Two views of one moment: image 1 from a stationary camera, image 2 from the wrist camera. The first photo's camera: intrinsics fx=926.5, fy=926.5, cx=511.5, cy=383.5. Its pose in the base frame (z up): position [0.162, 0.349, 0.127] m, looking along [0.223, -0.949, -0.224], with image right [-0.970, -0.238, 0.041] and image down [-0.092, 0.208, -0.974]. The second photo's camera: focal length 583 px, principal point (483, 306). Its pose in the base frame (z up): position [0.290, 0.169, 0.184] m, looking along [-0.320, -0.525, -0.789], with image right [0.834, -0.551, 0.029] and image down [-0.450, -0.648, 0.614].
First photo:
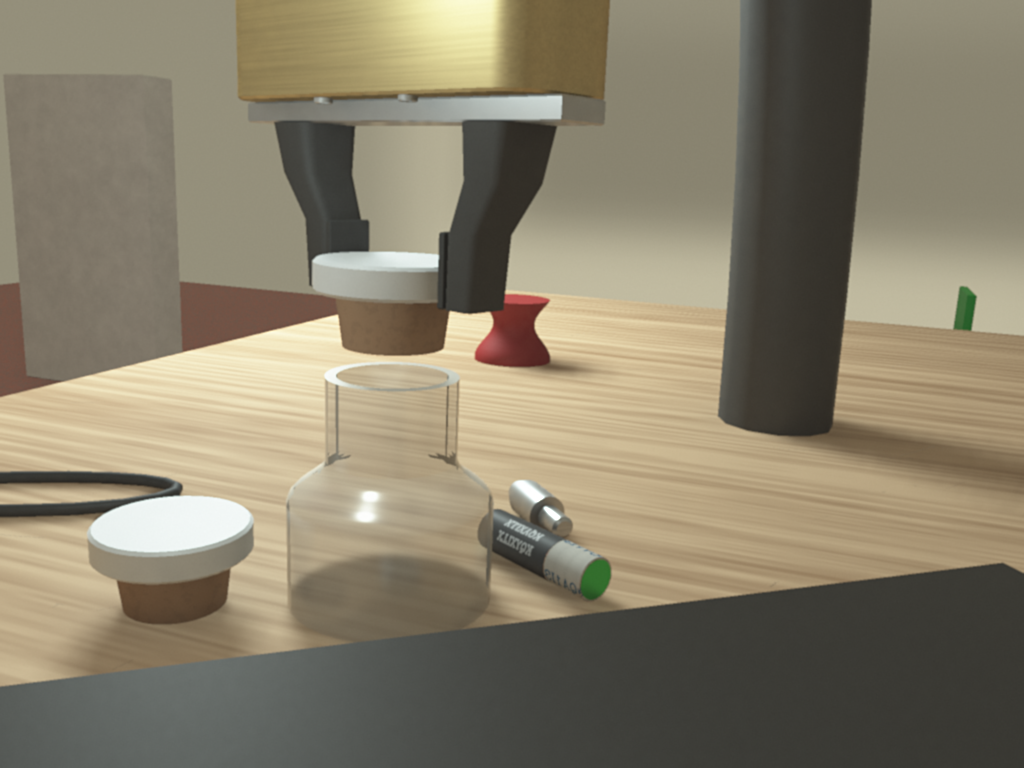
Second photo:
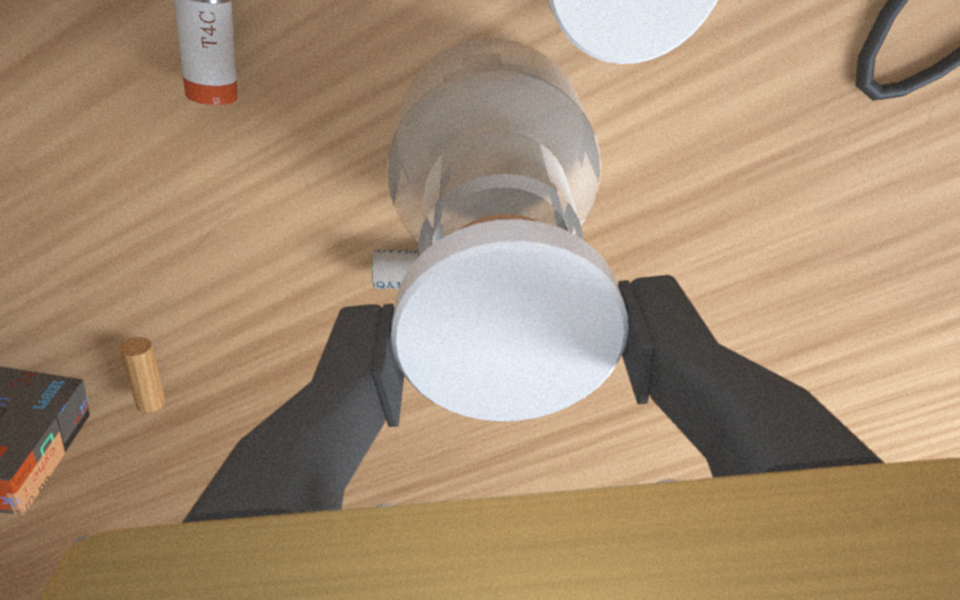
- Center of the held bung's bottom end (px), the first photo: (393, 346)
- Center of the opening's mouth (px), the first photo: (392, 375)
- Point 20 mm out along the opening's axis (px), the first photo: (393, 306)
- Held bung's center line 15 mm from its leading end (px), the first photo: (394, 293)
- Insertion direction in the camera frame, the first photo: [-0.04, 0.97, 0.22]
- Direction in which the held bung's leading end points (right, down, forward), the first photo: [-0.04, 0.97, 0.22]
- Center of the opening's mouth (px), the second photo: (501, 250)
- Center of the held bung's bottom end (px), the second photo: (502, 271)
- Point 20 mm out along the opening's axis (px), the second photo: (506, 302)
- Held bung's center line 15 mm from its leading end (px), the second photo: (507, 313)
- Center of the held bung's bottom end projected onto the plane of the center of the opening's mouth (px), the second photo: (500, 250)
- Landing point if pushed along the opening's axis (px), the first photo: (393, 375)

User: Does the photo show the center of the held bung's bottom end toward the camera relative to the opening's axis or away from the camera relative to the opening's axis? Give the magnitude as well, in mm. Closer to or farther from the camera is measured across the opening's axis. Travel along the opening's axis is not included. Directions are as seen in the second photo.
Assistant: 0.0 mm
